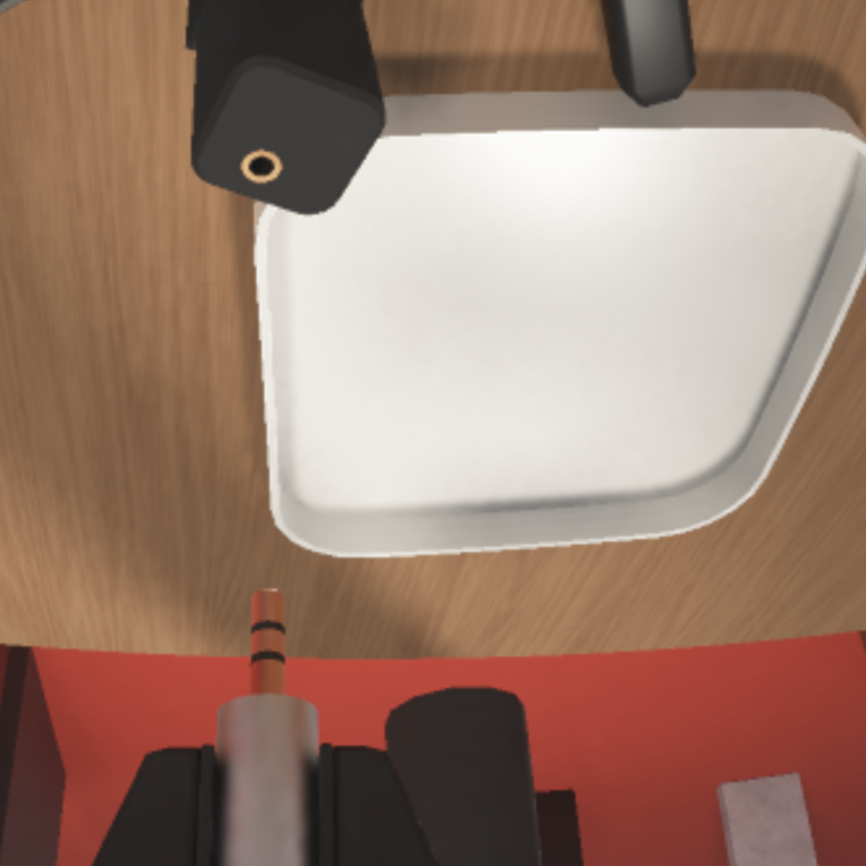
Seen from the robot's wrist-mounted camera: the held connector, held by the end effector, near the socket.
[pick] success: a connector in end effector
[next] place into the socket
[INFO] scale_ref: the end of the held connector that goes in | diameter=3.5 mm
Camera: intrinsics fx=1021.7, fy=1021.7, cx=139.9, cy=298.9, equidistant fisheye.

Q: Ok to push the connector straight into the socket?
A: Yes. It's lined up and straight, so guide it straight in.
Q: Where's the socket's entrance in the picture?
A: [261, 166]
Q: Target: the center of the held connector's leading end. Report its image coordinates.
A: [267, 593]
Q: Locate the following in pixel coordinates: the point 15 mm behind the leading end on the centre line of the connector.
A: [267, 722]
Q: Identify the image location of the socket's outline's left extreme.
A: [248, 166]
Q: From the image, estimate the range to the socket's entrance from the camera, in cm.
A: 16.0 cm
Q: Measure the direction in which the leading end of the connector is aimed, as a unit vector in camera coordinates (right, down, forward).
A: [0.07, -0.69, 0.72]
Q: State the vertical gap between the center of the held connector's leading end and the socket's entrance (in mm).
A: 74.4
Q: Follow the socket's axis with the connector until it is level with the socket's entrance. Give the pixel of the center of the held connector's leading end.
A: [260, 167]
